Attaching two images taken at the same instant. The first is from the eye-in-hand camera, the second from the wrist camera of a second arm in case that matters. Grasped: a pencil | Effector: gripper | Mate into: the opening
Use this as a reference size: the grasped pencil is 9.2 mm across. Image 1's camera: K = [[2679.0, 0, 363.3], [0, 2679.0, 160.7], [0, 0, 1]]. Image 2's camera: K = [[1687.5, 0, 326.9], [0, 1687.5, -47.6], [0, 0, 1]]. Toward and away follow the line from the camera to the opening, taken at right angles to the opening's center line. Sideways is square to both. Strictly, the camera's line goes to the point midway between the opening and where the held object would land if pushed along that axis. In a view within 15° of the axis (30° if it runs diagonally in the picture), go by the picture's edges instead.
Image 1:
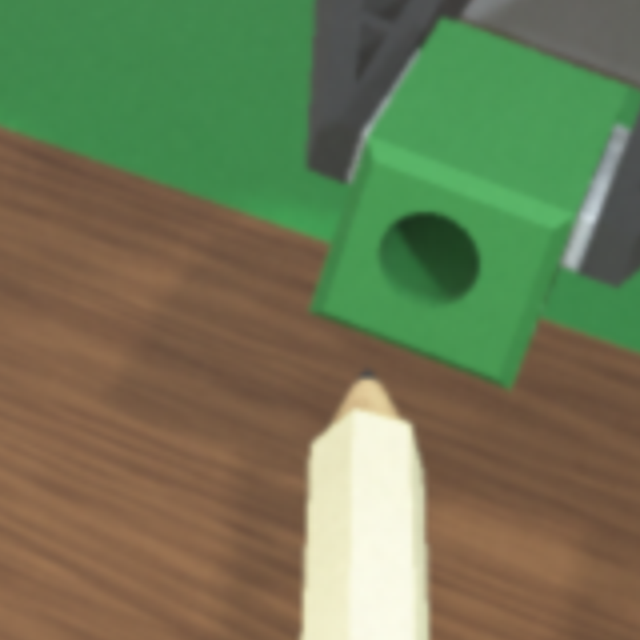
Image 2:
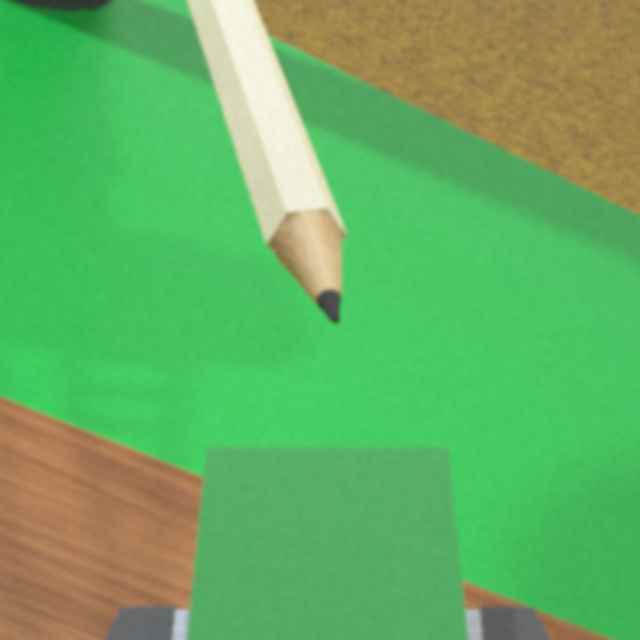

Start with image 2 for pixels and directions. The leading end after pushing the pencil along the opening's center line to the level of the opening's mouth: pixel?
(337, 502)
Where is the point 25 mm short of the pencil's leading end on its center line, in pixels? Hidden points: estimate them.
(288, 190)
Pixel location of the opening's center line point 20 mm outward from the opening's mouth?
(337, 383)
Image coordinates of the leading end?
(336, 320)
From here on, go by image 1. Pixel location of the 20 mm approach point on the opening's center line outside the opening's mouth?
(381, 351)
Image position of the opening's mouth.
(428, 259)
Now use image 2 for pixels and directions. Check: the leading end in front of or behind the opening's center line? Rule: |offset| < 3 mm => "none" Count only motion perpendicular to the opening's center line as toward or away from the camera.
none
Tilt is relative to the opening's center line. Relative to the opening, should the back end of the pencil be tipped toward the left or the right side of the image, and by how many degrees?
Toward the right side, 13 degrees
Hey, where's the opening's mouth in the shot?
(338, 520)
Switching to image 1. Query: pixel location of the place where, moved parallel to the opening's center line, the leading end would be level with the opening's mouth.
(436, 242)
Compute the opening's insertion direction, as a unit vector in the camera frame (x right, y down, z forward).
[0.23, -0.37, 0.90]
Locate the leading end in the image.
(367, 374)
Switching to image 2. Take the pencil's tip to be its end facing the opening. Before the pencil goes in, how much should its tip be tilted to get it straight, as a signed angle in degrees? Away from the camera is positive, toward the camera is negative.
-4°
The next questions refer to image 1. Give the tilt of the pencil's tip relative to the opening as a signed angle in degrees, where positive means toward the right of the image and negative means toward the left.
-12°
